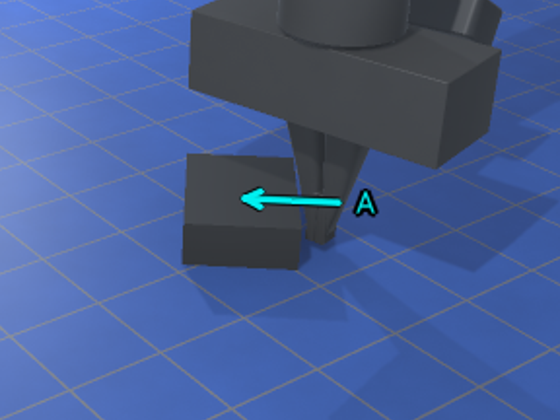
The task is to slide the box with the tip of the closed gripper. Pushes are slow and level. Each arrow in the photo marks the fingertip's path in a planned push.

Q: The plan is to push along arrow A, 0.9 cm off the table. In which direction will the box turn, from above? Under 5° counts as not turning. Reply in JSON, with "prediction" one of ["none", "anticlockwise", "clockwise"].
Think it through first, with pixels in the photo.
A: The push goes from (338, 202) to (245, 198).
In the photo, it goes mostly left.
The center of mass is at (239, 208). Projected to the push's height, it's at (239, 214).
The push's line passes above the center of mass.
Pushing left, above the center of mass, turns it counterclockwise.
Answer: {"prediction": "anticlockwise"}
